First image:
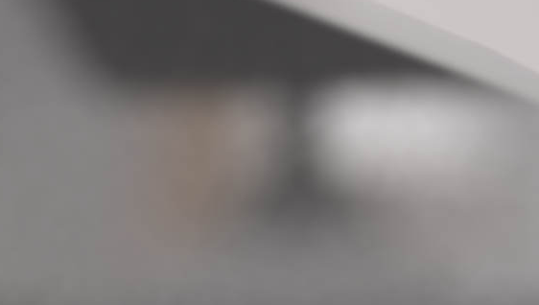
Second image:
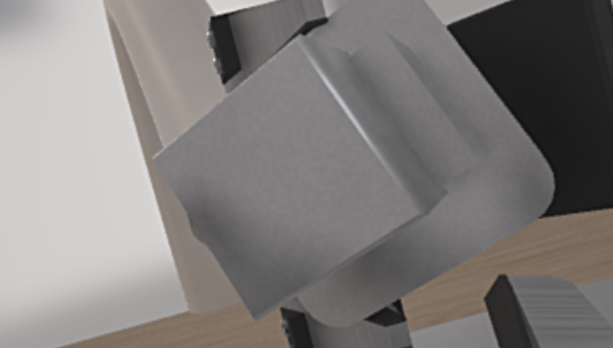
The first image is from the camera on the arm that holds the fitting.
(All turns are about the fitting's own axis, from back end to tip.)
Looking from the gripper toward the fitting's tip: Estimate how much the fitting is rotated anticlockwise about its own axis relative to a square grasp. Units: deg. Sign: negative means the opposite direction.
-20.3
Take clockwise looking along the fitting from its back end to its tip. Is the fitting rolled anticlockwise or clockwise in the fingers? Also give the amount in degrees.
20.3° clockwise
